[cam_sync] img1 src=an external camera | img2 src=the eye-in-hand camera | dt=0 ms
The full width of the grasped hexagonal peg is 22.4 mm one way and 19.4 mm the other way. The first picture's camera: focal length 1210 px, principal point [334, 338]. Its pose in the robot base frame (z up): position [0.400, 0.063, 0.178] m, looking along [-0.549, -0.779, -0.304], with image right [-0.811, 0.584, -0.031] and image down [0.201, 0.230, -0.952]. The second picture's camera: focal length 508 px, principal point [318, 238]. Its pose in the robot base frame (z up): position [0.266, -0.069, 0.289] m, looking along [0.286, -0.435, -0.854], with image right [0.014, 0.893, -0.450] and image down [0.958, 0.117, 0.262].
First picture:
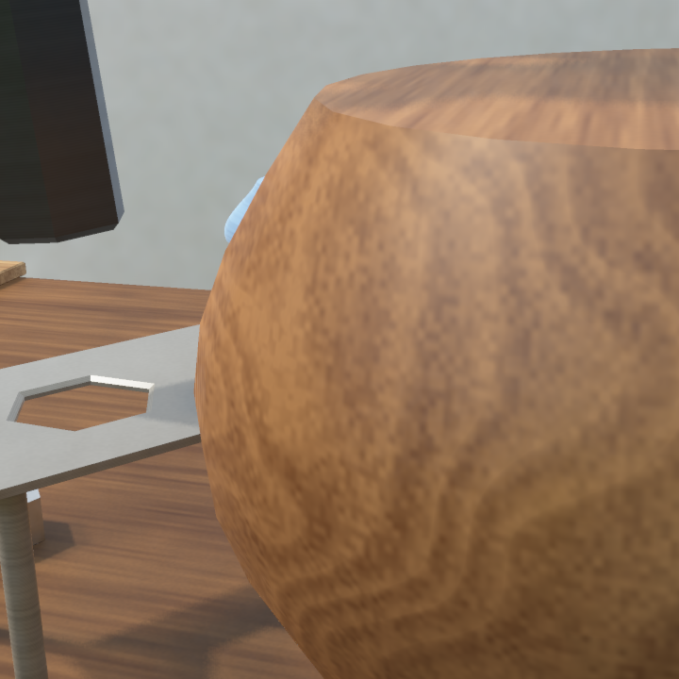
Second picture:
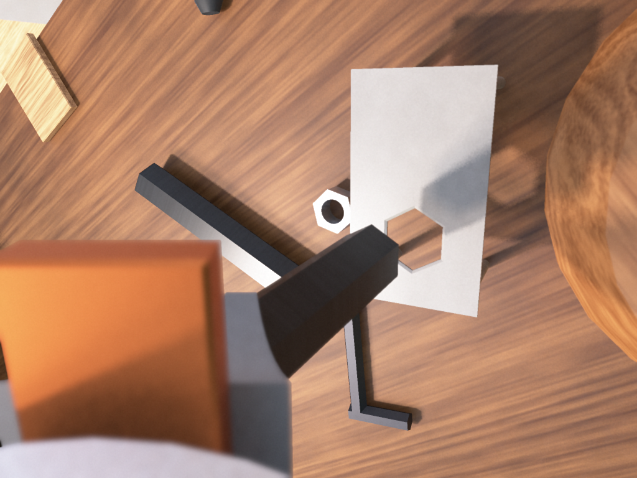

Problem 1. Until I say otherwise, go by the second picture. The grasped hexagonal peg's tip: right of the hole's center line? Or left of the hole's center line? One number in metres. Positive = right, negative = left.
-0.006

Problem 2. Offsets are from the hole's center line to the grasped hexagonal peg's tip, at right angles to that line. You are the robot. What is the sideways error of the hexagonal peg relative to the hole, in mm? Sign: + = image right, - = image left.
-6 mm

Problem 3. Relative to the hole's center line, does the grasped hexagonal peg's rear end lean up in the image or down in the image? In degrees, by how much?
down, 3.5°

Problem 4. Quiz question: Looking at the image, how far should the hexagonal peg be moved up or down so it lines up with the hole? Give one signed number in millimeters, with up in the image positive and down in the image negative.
-2 mm

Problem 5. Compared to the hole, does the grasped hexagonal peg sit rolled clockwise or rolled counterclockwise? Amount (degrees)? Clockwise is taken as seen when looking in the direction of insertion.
clockwise, 0.9°

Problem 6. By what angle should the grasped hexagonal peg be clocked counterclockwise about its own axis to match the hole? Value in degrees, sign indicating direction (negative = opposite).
0.9

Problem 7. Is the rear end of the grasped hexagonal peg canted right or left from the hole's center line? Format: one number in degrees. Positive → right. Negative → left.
-4.4

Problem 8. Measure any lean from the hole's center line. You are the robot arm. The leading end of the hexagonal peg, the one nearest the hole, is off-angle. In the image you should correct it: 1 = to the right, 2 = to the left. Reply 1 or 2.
2
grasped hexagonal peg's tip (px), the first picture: [65, 231]
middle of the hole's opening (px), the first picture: [83, 401]
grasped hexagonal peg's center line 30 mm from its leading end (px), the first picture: [30, 50]
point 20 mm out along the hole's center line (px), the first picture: [71, 288]
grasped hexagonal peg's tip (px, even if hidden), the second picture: [372, 254]
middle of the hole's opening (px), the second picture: [413, 240]
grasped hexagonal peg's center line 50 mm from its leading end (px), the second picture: [290, 318]
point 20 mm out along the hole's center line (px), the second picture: [396, 255]
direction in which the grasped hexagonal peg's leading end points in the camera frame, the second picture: [0.52, -0.31, 0.80]
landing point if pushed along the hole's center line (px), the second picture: [399, 233]
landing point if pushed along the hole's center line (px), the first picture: [81, 389]
